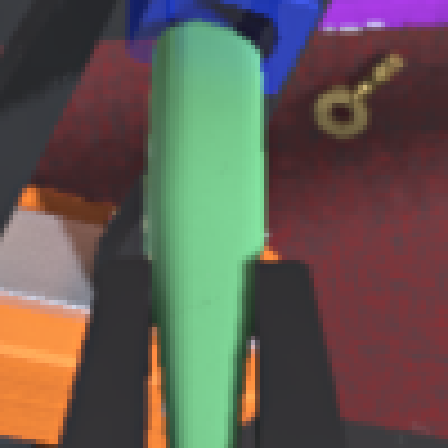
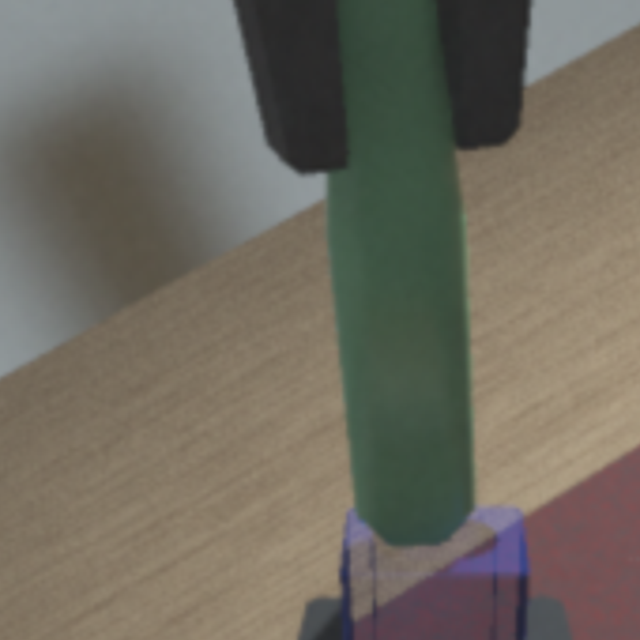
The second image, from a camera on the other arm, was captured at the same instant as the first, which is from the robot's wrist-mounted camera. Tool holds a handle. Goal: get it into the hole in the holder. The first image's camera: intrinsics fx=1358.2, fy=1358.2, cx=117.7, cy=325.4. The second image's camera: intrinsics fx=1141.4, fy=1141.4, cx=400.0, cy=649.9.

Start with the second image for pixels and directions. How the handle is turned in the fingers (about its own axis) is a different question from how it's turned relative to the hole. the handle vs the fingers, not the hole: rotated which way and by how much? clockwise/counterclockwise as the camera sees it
clockwise, 18°

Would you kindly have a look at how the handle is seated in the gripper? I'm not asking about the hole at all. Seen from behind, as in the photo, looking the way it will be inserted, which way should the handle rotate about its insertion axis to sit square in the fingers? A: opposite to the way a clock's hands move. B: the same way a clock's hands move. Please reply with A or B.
A

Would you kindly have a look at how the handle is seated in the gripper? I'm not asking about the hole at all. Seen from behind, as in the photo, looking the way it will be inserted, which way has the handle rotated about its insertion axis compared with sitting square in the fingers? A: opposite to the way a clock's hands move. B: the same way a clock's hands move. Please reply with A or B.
B

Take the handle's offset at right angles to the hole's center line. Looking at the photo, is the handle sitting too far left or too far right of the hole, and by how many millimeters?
Too far left, 2.1 mm

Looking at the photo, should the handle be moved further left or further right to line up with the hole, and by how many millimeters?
Further right, 2.1 mm

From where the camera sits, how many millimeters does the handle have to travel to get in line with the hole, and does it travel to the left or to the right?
2.1 mm, to the right

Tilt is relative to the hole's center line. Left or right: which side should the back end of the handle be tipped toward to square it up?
Right

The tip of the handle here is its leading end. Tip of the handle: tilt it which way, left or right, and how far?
3° to the left
